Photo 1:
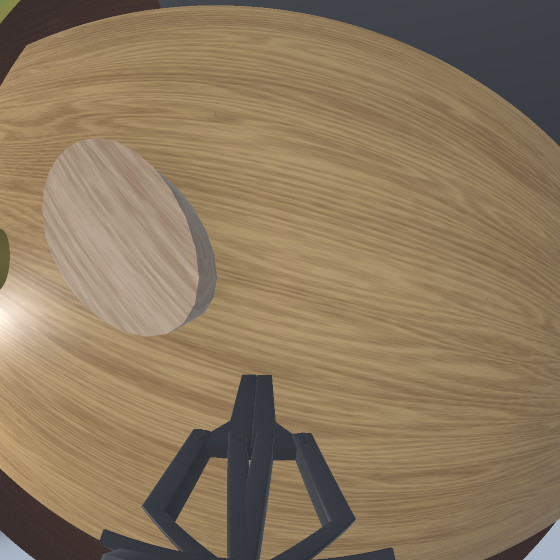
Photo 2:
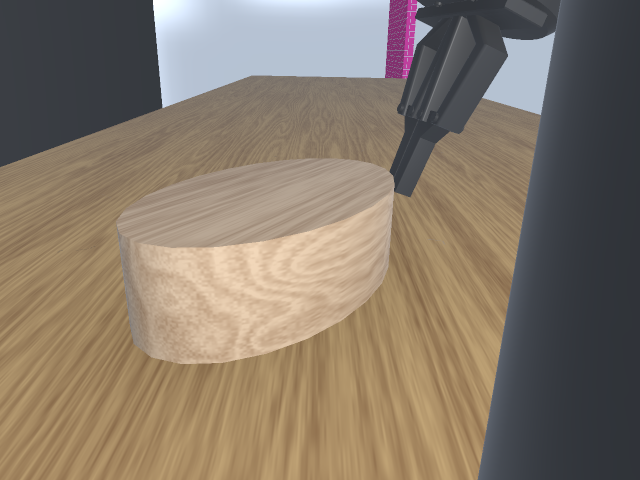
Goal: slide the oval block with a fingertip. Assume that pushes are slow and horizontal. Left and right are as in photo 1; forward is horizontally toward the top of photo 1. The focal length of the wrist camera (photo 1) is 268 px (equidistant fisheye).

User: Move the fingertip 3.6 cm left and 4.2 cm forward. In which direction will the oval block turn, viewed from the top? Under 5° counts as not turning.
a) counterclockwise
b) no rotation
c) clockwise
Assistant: b

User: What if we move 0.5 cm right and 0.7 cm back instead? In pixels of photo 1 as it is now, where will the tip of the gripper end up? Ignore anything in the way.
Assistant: (266, 394)
